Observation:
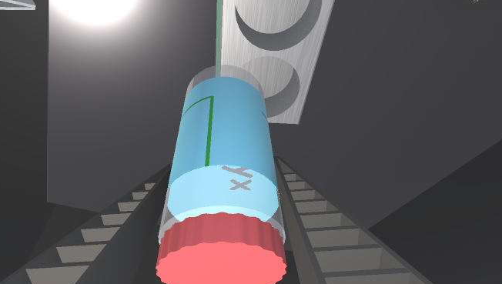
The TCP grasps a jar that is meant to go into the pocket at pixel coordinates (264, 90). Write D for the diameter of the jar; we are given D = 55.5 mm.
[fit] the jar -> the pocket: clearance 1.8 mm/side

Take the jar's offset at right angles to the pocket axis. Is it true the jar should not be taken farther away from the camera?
No
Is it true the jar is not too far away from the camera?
Yes
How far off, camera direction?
16.8 mm too close to the camera.
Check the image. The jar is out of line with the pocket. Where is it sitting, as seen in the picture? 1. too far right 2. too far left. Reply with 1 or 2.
2
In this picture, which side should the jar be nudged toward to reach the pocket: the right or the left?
It should be nudged toward the right.
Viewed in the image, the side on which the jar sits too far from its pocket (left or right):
Left
